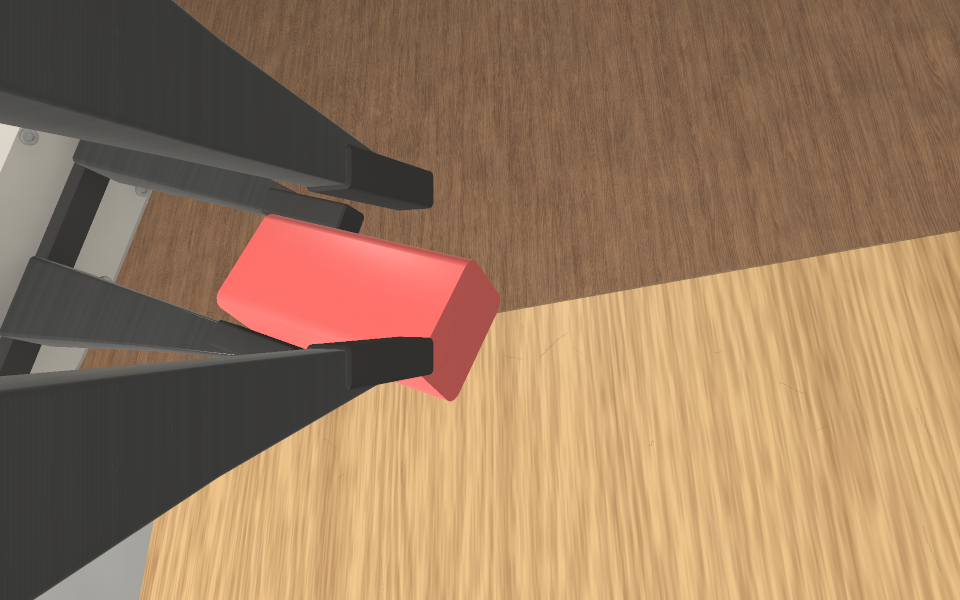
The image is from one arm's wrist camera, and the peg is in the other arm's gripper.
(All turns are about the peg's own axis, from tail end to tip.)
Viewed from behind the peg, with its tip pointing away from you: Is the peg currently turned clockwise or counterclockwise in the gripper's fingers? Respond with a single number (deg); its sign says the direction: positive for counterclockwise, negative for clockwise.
13.8
